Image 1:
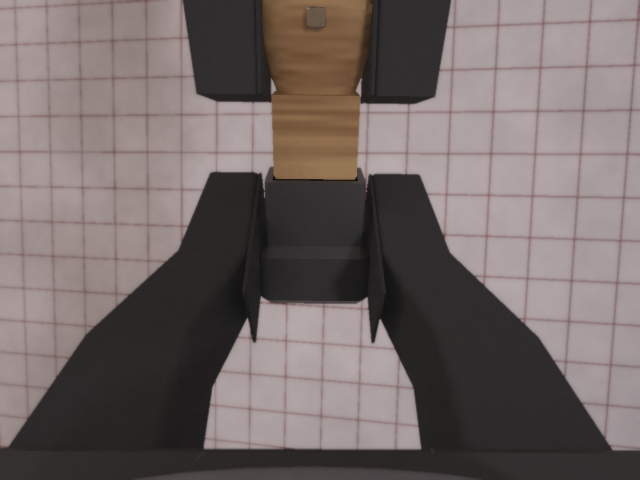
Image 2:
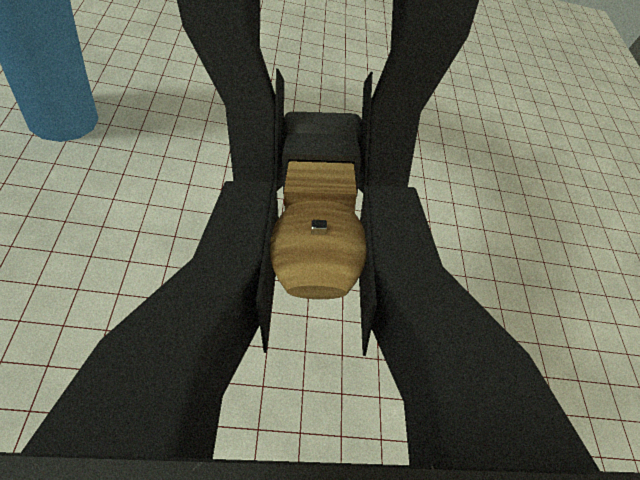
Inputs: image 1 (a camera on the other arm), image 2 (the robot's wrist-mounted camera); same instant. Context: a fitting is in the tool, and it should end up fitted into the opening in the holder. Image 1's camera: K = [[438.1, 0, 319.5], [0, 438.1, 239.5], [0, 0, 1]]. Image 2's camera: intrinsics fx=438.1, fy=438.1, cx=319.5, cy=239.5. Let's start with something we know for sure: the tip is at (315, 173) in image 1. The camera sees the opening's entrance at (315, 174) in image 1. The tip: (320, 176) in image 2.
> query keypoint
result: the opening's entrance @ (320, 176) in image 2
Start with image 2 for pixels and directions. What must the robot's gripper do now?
It's lined up and straight, so push it straight in.
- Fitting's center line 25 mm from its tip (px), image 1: (316, 16)
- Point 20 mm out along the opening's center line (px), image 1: (316, 52)
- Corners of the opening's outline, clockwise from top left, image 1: (275, 168), (354, 168), (358, 181), (271, 180)
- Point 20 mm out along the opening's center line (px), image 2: (319, 226)
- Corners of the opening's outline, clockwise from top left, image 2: (287, 159), (354, 161), (352, 193), (288, 191)
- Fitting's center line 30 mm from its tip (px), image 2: (318, 260)
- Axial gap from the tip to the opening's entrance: 0.1 mm
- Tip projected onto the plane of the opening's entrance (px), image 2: (320, 176)
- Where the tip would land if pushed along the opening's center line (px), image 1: (315, 174)
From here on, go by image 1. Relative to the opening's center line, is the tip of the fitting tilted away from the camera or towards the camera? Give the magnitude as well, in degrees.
0°
